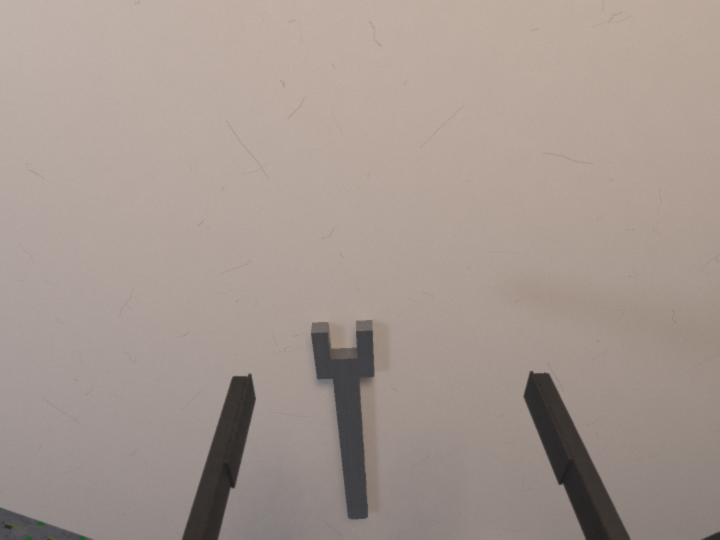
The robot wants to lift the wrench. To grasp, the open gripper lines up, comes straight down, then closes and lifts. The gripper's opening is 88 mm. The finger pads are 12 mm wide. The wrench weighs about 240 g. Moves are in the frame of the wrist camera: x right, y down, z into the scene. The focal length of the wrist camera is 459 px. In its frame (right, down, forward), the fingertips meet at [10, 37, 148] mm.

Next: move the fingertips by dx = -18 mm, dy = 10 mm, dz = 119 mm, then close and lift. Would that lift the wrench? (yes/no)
yes
